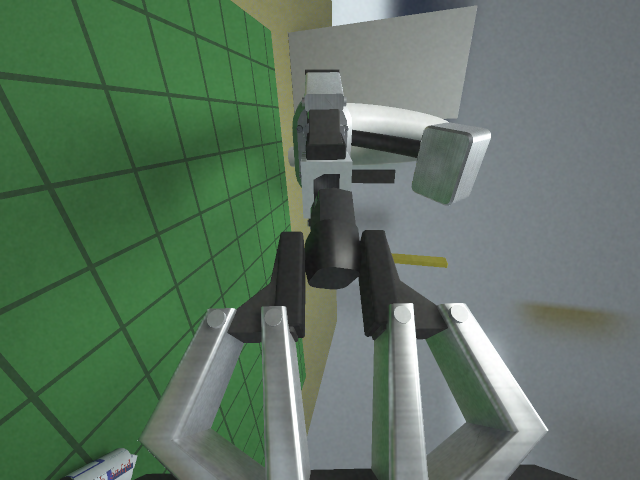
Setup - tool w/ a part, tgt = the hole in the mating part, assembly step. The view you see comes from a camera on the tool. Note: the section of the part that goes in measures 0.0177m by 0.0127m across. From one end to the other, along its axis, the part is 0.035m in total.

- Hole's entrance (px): x=326, y=191
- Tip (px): x=329, y=202
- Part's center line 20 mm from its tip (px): x=331, y=242
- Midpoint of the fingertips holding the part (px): x=331, y=244
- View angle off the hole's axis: 21 degrees
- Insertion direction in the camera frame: [-0.02, -0.52, 0.85]
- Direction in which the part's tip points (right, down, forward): [-0.02, -0.85, 0.53]
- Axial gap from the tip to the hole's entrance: 23.8 mm
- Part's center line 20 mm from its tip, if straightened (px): x=331, y=224
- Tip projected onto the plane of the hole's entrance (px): x=326, y=183
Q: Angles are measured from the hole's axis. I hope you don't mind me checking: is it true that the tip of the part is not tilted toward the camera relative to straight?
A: No
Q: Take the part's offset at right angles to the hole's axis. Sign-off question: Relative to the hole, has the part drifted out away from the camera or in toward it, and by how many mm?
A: In toward the camera, 4.3 mm
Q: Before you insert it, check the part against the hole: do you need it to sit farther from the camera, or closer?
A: Farther
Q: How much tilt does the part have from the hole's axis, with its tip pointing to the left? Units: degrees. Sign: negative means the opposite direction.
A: -3
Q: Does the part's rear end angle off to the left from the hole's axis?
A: Yes
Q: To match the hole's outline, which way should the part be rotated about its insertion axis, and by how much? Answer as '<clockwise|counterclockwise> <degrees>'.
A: counterclockwise 19
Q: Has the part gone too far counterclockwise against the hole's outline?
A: No
